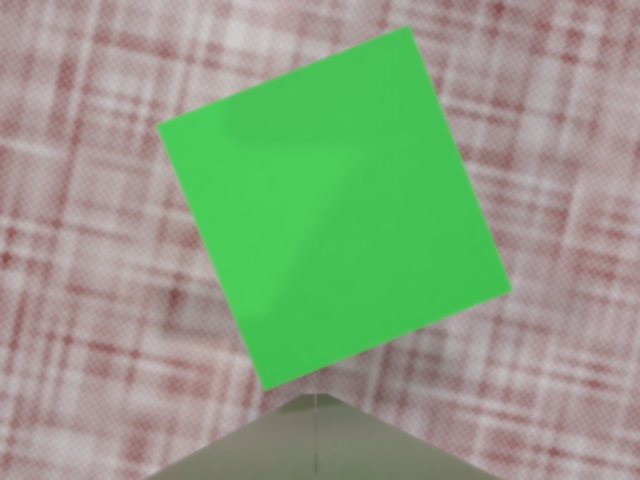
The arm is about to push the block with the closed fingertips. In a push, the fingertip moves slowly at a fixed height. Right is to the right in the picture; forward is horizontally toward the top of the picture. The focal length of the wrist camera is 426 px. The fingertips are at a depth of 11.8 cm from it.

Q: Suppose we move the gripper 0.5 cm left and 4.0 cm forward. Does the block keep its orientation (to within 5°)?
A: No
